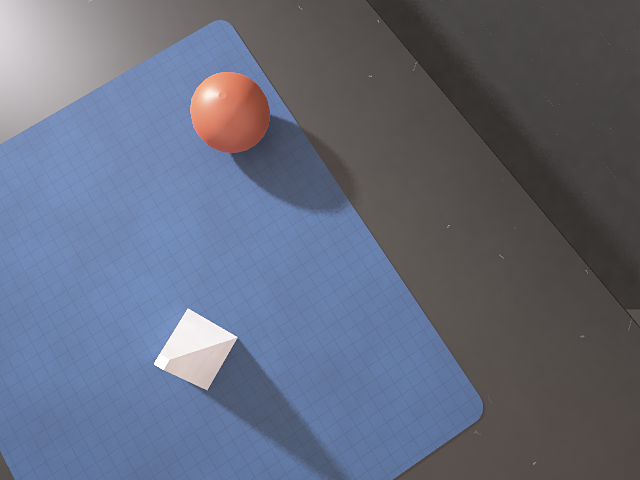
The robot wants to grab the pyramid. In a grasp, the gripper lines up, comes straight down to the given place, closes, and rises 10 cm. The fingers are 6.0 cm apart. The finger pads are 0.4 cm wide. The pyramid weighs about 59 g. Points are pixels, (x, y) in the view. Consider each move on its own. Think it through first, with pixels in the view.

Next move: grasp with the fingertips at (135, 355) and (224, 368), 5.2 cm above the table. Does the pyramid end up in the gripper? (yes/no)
Way in: clear.
The fingers overlap it by 2.8 cm from their tips.
Width at the pads: 2.2 cm
Once gripped, the pads press on it about 25° from head-on.
Weight: about 59 g
Center of mass: (188, 351), 0.4 cm horizontally from the middle of where it's gripped
The pads can hold that.
Answer: yes

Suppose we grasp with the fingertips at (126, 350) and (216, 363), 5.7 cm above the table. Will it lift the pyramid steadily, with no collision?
Way in: clear.
The fingers overlap it by 2.3 cm from their tips.
Width at the pads: 1.9 cm
Once gripped, the pads press on it about 25° from head-on.
Weight: about 59 g
Center of mass: (188, 351), 0.1 cm horizontally from the middle of where it's gripped
The pads can hold that.
Answer: Yes.

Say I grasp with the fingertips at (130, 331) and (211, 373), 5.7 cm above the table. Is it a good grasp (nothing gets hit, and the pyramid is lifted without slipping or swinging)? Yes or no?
Way in: clear.
The fingers overlap it by 2.3 cm from their tips.
Width at the pads: 1.8 cm
Once gripped, the pads press on it about 15° from head-on.
Weight: about 59 g
Center of mass: (188, 351), 0.2 cm horizontally from the middle of where it's gripped
The pads can hold that.
Answer: Yes

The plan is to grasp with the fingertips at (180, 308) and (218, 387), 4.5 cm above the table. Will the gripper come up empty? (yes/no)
Way in: clear.
The fingers overlap it by 1.3 cm from their tips.
They meet a corner or a slope.
That's too steep for friction to hold.
Answer: yes

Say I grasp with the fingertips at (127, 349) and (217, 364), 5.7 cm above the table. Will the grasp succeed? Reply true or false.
Way in: clear.
The fingers overlap it by 2.4 cm from their tips.
Width at the pads: 1.9 cm
Once gripped, the pads press on it about 25° from head-on.
Weight: about 59 g
Center of mass: (188, 351), 0.1 cm horizontally from the middle of where it's gripped
The pads can hold that.
Answer: true
